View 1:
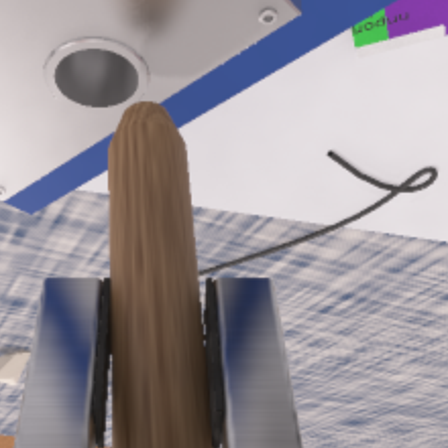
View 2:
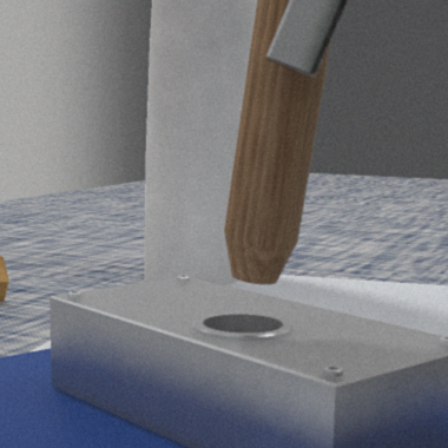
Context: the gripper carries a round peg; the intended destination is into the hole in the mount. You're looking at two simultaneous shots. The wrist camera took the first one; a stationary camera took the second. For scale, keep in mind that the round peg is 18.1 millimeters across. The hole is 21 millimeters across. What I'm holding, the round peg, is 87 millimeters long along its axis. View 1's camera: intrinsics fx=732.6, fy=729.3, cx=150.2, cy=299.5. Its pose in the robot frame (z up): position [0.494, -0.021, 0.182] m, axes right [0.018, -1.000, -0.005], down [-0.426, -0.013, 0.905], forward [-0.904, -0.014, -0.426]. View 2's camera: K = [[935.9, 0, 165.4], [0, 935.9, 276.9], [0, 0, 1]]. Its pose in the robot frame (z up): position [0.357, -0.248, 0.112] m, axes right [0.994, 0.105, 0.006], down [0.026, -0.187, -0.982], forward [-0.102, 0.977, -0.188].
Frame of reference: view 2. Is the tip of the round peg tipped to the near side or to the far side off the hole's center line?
far side

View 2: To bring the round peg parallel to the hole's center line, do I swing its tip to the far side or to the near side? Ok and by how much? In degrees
3 degrees to the near side

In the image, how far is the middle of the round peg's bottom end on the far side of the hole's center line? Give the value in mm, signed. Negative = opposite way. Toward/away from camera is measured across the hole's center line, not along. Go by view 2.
-12.2

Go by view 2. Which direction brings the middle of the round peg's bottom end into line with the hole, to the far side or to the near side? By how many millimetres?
12.2 mm to the far side
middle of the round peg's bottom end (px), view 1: (145, 119)
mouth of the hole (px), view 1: (96, 79)
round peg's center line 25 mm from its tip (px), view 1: (149, 200)
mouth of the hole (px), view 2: (242, 323)
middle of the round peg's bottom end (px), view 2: (254, 278)
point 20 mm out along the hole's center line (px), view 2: (244, 247)
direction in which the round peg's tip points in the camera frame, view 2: [-0.13, 0.96, 0.24]
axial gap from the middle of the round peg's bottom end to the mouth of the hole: 14.3 mm
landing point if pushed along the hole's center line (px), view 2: (252, 335)
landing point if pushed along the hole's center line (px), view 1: (145, 72)

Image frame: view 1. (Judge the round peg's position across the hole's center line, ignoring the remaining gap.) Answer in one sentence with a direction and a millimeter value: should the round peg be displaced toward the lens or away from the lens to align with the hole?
It should be displaced 3.2 mm away from the lens.

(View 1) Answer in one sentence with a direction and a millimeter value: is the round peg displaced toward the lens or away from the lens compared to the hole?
It is displaced 3.2 mm toward the lens.
